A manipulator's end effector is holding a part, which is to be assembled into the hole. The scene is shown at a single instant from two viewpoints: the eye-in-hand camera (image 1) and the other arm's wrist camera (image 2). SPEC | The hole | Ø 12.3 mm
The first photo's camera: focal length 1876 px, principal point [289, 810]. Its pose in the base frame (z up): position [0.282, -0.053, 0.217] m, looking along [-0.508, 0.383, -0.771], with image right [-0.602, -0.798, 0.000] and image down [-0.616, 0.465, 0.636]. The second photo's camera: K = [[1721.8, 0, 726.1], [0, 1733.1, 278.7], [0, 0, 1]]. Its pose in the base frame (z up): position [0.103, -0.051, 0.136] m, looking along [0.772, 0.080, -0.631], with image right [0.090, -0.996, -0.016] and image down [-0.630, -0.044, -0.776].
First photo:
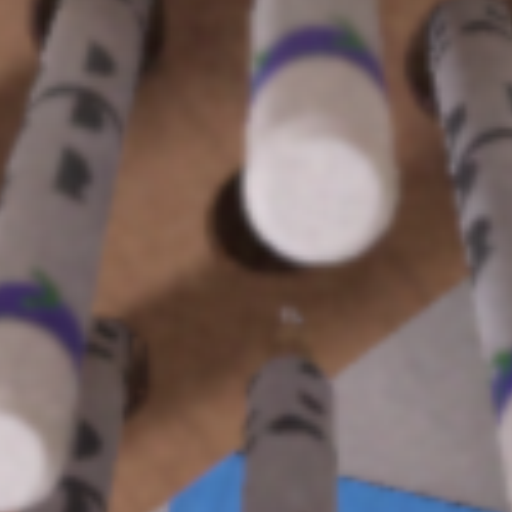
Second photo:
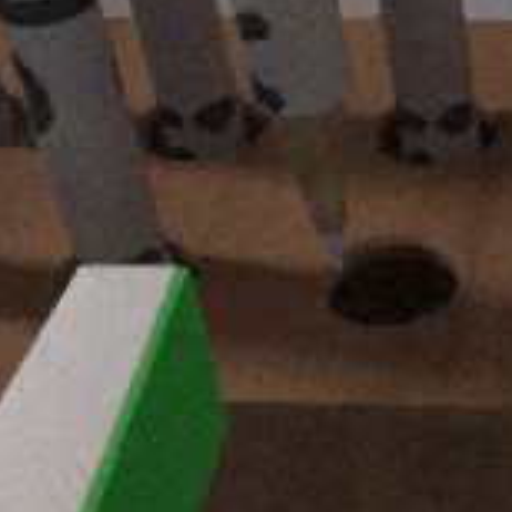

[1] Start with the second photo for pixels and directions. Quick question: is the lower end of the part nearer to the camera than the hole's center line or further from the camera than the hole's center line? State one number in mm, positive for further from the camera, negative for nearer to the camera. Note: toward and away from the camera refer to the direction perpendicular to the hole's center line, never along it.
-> -4.8

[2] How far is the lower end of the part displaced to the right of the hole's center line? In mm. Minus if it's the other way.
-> -4.5
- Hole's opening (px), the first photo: [272, 224]
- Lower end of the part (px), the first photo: [289, 309]
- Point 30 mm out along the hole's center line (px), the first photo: [270, 360]
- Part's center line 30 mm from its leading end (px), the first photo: [289, 458]
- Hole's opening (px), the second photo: [391, 278]
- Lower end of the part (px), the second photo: [339, 269]
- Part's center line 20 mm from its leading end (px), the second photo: [300, 75]
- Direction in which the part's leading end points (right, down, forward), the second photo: [0.02, 0.78, 0.63]
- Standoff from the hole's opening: 5.9 mm
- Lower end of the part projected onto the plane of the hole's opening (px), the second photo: [349, 319]
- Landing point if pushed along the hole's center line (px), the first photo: [289, 285]
